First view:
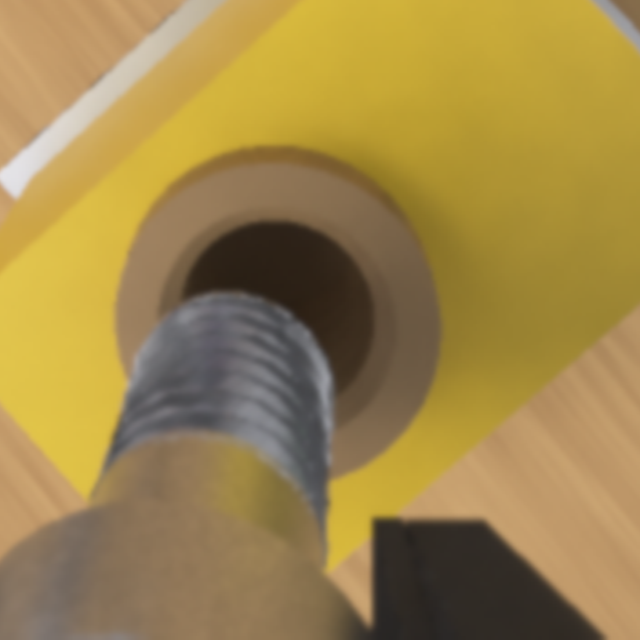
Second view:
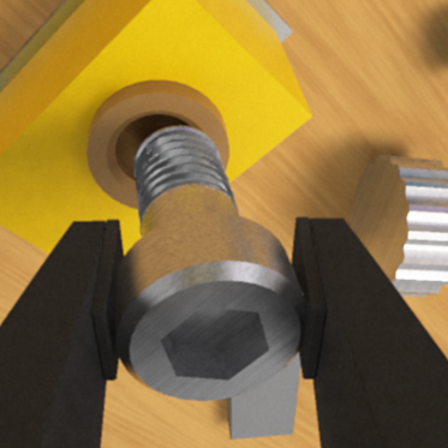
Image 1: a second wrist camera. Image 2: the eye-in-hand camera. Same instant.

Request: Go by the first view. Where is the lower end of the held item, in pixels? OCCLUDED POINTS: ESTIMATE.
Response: (234,384)

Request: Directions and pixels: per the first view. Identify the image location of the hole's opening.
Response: (276,325)

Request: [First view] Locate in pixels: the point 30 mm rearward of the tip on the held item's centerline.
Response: (192,603)

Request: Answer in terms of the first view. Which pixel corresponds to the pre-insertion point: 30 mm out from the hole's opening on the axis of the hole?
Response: (271,495)

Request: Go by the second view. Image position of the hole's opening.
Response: (158,156)

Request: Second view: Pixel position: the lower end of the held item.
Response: (176,162)

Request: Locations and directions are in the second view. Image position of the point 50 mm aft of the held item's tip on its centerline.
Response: (211,321)

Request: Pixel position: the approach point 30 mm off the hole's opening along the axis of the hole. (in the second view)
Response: (163,240)

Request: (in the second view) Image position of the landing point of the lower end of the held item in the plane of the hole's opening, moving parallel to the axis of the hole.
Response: (175,145)

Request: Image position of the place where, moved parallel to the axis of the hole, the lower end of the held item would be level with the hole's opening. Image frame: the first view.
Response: (237,350)

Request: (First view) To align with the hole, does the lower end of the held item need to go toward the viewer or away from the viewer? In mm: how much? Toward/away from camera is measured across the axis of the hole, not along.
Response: Toward, 3 mm

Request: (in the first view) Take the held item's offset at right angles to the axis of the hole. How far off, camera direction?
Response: 3 mm too far from the camera.

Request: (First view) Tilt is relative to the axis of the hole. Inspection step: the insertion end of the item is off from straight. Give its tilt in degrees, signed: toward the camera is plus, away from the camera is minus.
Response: 3°

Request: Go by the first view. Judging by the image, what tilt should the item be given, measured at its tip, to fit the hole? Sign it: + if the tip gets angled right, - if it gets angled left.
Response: -3°

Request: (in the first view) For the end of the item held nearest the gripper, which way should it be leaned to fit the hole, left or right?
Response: right
